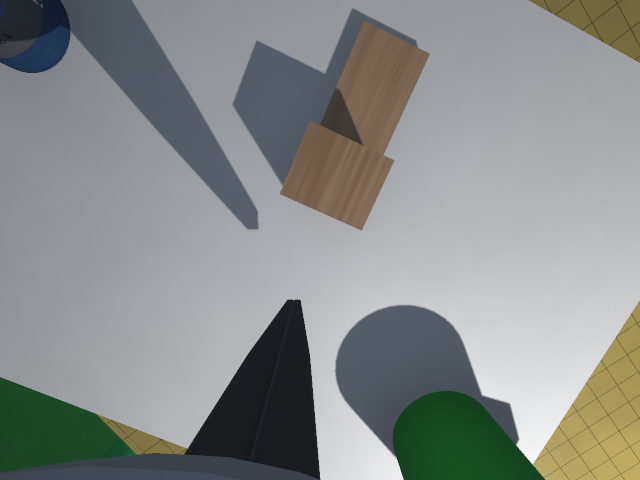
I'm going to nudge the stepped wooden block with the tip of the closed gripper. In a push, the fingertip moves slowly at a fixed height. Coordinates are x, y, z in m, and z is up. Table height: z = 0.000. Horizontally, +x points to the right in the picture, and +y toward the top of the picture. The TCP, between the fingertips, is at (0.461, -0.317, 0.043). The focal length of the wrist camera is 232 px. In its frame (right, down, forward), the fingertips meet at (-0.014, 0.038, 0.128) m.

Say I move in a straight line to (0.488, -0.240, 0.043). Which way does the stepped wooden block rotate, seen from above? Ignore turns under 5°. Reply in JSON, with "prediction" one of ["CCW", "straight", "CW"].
{"prediction": "straight"}

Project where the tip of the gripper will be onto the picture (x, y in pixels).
(344, 165)

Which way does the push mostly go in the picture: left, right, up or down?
up

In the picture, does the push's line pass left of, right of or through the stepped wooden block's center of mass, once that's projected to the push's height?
Through it
